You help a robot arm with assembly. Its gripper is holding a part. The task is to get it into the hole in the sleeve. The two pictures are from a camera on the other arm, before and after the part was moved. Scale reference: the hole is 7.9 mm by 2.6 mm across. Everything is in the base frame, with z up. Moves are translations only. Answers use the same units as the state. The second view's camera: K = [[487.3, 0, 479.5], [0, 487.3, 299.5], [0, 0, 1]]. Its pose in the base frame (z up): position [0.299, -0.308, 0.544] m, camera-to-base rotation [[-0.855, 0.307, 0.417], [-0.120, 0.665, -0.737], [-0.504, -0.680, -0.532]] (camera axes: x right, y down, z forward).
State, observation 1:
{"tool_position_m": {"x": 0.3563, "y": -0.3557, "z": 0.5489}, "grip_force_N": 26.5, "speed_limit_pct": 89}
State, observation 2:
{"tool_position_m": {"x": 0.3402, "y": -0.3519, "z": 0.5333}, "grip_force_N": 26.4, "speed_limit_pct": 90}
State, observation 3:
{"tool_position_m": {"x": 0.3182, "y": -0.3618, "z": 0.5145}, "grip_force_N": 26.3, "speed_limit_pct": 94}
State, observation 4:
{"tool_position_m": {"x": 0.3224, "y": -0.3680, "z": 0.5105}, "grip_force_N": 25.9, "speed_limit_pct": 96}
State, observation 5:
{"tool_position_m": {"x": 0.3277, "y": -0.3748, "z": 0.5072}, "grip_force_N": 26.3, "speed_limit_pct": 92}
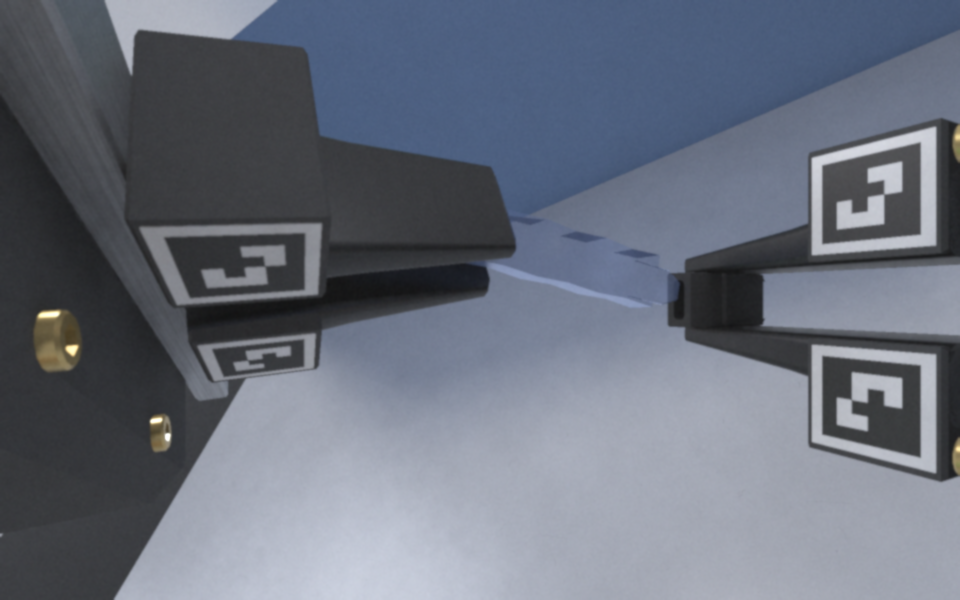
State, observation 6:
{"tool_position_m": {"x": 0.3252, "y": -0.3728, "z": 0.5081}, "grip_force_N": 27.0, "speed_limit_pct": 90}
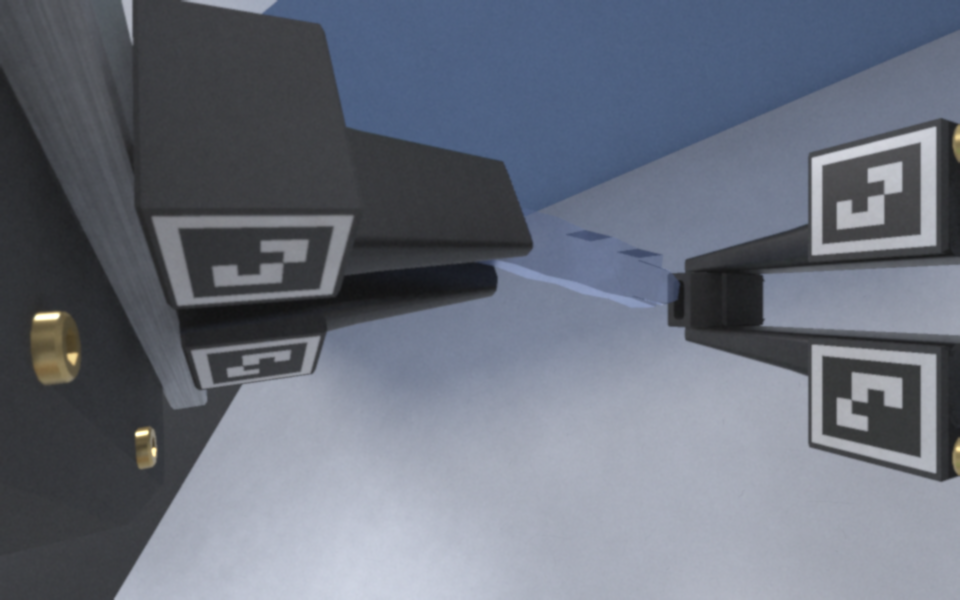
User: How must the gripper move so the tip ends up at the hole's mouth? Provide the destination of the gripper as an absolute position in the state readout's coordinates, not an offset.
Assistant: {"x": 0.3254, "y": -0.3718, "z": 0.5066}

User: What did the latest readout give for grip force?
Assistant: 27.0 N

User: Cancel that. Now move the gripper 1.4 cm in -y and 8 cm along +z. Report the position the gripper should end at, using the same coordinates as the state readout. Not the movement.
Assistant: {"x": 0.3252, "y": -0.3868, "z": 0.5881}

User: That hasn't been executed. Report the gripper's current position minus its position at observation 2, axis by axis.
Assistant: {"x": -0.0150, "y": -0.0209, "z": -0.0252}

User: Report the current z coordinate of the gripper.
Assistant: 0.5081 m
